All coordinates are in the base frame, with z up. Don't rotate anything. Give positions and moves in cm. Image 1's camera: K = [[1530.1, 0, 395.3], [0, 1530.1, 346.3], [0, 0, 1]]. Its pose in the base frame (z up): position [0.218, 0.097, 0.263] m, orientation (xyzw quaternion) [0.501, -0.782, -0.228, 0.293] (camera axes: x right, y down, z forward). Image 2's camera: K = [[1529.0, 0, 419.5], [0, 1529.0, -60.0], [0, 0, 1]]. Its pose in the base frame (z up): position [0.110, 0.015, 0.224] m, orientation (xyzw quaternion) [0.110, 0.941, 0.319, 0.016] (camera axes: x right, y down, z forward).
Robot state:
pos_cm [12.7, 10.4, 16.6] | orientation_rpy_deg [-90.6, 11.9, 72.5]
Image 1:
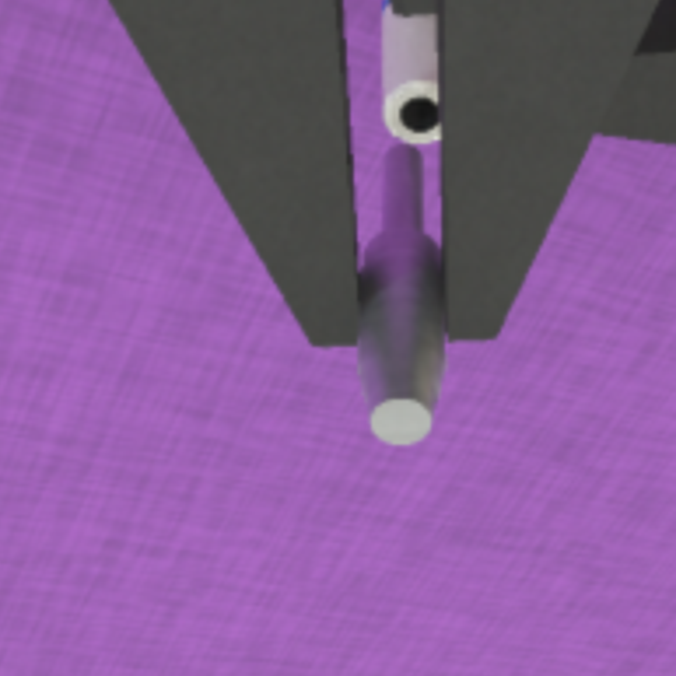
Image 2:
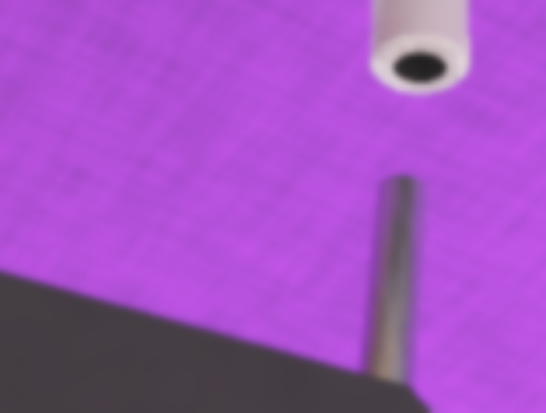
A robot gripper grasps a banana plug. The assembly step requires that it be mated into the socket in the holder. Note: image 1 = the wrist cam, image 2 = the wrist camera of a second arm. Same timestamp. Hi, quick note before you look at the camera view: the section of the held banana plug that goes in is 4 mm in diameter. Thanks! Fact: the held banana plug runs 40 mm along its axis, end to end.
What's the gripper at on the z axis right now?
16.6 cm
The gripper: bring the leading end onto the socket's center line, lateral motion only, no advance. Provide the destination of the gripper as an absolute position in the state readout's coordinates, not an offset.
[12.5, 10.3, 16.6]
